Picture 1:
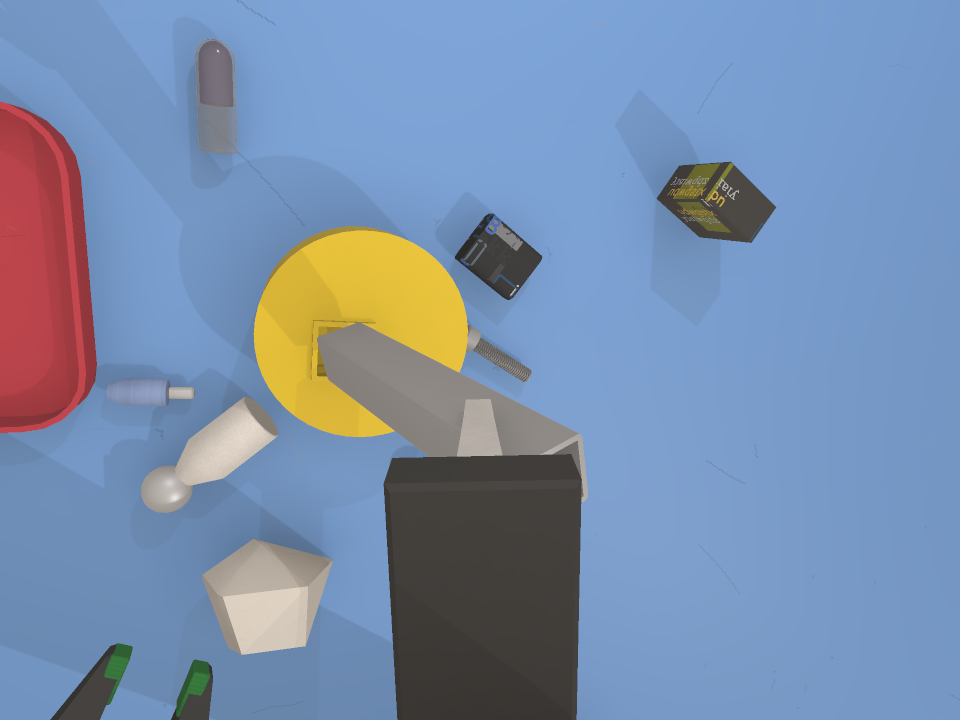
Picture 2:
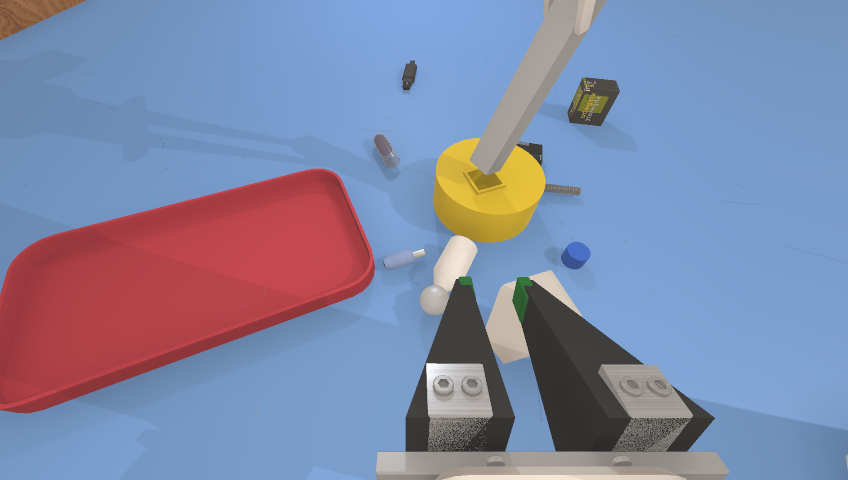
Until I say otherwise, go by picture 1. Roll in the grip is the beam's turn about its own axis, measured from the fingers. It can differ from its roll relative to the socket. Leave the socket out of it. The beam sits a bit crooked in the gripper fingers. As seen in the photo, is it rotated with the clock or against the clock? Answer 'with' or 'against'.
against
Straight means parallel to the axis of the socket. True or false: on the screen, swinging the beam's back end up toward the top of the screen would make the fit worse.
False
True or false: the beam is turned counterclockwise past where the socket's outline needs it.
True
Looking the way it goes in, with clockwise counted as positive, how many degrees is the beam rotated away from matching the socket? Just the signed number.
-18
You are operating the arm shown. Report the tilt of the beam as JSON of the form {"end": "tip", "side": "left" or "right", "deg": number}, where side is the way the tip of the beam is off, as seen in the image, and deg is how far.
{"end": "tip", "side": "left", "deg": 18}
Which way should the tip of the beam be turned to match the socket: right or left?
Right
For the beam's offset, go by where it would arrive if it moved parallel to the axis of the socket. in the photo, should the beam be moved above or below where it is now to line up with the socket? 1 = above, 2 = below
2
